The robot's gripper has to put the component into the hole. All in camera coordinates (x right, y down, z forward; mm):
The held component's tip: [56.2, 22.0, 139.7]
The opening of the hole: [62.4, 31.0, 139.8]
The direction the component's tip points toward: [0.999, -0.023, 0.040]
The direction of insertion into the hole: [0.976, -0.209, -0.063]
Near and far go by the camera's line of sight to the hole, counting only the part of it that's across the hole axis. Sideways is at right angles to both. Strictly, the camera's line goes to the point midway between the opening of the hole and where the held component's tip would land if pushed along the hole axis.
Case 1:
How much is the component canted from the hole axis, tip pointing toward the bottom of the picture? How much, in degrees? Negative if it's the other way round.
+9

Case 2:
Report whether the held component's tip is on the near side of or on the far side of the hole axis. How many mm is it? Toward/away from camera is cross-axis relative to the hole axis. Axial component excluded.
3.0 mm to the near side

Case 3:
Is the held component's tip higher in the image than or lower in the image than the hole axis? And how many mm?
9.7 mm higher

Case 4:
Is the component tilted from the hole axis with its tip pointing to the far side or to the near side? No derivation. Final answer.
far side
